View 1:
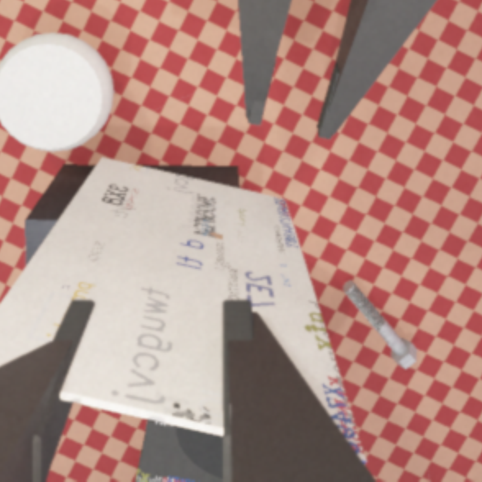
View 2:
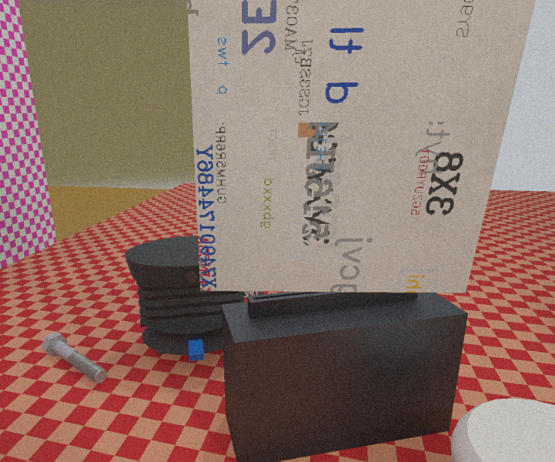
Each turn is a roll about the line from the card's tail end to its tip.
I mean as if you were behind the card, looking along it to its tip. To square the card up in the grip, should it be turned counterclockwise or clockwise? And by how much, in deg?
counterclockwise, 12.8°
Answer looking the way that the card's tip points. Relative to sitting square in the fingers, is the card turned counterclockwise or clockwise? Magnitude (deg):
clockwise, 12.8°
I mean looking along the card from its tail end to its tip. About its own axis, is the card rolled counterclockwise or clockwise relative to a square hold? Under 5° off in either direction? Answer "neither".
clockwise
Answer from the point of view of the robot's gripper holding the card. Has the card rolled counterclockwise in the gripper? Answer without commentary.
no
